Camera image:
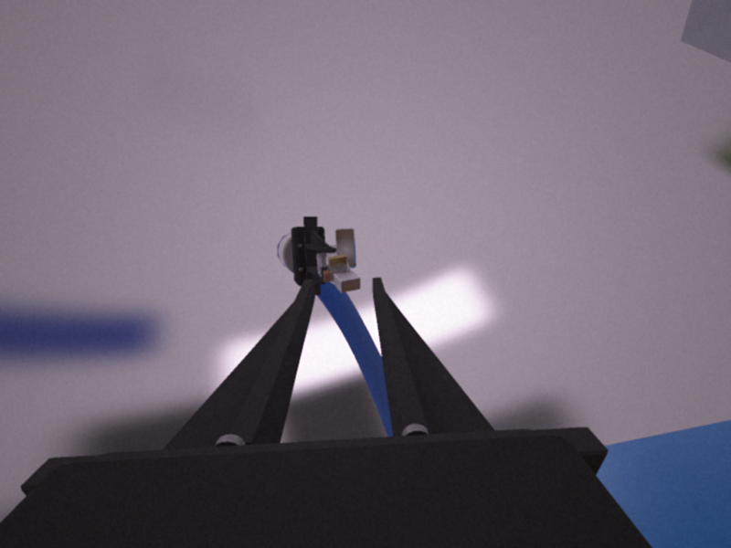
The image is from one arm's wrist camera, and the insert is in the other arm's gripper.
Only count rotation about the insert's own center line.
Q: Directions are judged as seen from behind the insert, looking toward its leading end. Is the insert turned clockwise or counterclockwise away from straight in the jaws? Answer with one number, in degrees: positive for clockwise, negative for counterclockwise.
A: 5

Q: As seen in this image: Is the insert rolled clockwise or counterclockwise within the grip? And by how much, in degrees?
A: Counterclockwise, 5°
